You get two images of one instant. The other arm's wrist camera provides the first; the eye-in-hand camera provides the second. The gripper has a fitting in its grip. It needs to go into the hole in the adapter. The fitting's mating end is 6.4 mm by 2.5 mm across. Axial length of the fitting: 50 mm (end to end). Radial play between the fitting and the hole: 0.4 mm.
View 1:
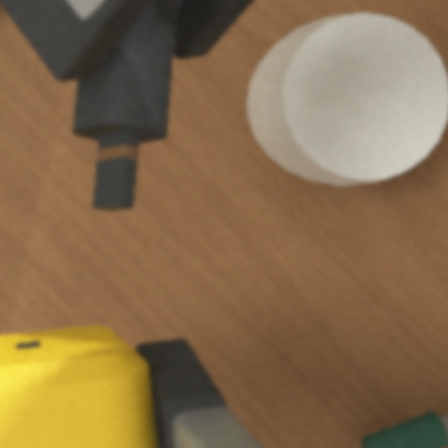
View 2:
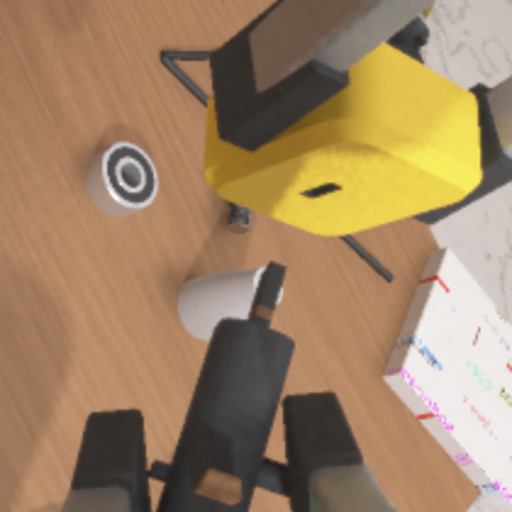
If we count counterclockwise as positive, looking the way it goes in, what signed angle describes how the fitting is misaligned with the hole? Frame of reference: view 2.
31°
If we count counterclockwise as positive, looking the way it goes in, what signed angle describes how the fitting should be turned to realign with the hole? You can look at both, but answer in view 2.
-31°
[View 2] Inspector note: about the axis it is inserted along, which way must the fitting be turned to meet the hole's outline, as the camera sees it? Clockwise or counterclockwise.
clockwise
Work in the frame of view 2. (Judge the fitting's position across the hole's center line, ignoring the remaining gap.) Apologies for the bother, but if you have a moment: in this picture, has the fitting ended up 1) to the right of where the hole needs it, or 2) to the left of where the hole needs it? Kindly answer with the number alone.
2
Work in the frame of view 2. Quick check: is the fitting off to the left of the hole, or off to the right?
It's off to the left.
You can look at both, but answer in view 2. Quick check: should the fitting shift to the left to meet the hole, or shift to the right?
It should shift to the right.
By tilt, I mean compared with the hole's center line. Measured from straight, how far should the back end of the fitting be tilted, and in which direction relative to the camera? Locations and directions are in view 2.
4°, away from the camera
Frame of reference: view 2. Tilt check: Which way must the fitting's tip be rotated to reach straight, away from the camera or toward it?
The tip must be rotated 4° toward the camera.
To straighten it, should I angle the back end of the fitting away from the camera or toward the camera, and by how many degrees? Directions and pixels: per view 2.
Away from the camera, 4 degrees
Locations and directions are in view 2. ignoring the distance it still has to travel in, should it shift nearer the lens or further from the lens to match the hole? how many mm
further from the lens, 12.1 mm
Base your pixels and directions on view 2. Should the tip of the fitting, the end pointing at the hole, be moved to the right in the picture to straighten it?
No
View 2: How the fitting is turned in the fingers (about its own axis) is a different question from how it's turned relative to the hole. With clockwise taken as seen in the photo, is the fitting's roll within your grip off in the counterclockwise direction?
No
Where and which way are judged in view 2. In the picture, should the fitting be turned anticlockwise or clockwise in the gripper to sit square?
anticlockwise
